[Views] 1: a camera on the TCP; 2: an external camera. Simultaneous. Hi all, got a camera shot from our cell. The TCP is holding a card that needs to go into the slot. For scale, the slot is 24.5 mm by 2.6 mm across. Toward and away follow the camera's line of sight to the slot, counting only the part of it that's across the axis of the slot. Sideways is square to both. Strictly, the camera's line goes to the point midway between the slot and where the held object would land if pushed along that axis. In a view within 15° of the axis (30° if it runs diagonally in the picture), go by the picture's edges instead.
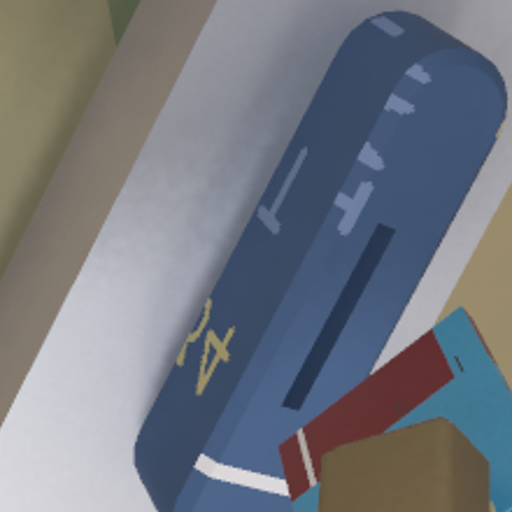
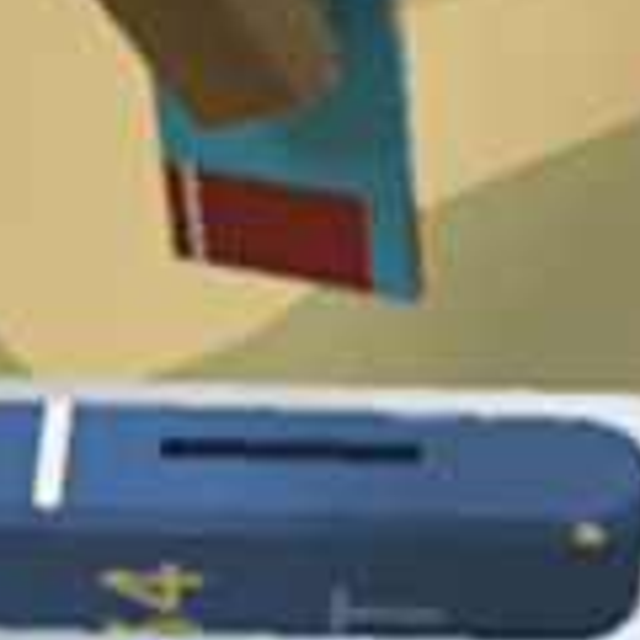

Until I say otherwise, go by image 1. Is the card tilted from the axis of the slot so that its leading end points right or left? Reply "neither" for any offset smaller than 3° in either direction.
Right
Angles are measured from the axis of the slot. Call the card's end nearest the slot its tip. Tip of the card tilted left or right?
Right
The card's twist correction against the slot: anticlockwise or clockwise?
The twist correction is anticlockwise.
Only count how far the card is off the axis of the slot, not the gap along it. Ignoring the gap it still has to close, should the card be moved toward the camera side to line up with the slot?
No
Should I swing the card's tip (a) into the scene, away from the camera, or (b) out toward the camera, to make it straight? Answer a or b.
b
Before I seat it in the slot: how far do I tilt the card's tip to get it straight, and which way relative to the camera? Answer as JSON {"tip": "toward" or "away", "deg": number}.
{"tip": "toward", "deg": 10}
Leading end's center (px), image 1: (374, 381)
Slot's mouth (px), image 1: (338, 318)
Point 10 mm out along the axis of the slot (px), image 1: (374, 359)
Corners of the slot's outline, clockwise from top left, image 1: (378, 222), (396, 229), (299, 411), (280, 406)
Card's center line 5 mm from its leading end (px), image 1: (384, 406)
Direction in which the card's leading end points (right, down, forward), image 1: [-0.22, -0.35, 0.91]
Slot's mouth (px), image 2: (290, 450)
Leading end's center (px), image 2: (296, 276)
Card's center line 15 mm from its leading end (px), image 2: (281, 129)
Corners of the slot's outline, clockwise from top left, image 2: (159, 436), (421, 443), (421, 464), (157, 457)
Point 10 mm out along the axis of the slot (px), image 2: (289, 377)
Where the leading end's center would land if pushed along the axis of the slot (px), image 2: (297, 413)
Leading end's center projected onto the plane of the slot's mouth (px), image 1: (307, 303)
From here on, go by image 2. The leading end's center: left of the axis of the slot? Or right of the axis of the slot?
Right
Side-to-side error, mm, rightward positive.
0.7 mm
